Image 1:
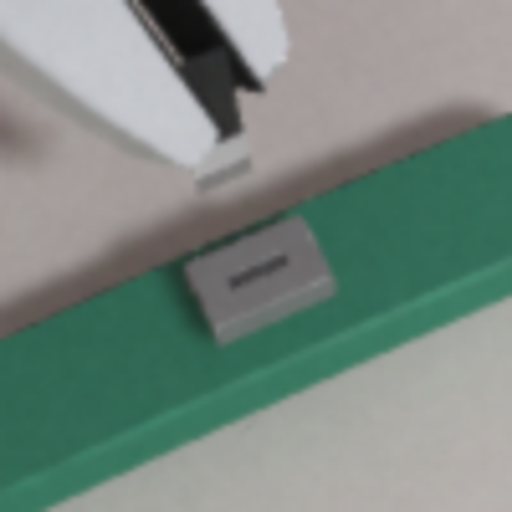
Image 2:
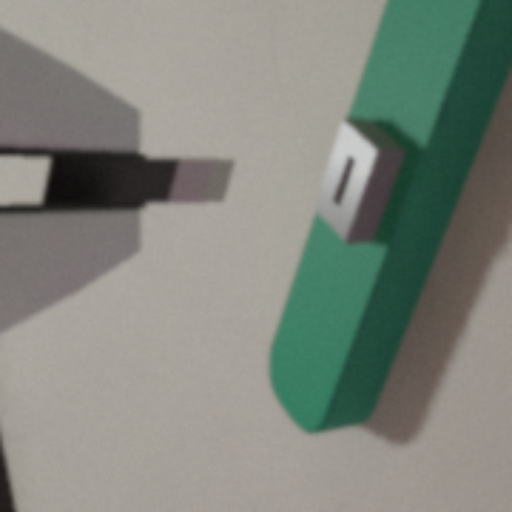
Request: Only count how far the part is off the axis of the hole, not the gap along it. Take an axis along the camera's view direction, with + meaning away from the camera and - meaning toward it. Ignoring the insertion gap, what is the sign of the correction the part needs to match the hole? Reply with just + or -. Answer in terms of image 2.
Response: +
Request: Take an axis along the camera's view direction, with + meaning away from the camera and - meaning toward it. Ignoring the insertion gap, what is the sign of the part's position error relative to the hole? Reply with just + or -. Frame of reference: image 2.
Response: -
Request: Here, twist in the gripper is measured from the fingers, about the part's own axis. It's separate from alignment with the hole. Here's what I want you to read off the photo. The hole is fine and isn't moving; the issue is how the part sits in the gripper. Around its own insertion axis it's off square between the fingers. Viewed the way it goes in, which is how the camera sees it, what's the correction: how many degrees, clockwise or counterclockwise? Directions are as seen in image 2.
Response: 30 degrees counterclockwise
